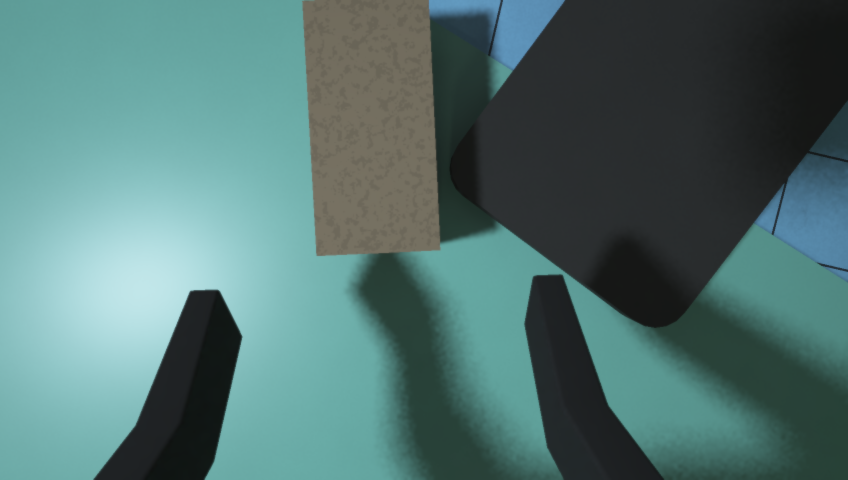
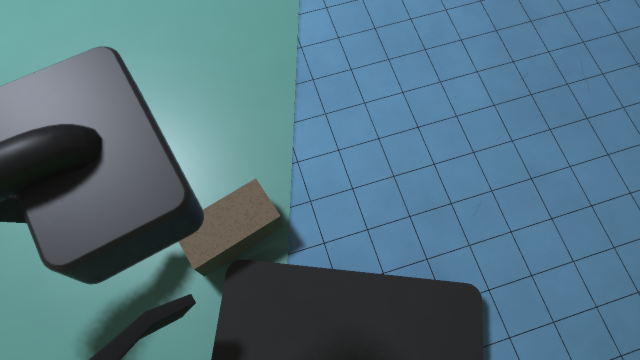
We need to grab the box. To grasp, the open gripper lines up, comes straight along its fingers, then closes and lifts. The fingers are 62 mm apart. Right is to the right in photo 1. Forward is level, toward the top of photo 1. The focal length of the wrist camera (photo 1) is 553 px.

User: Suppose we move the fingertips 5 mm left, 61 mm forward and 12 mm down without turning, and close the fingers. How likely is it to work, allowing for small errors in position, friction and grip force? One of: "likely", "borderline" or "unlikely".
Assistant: unlikely
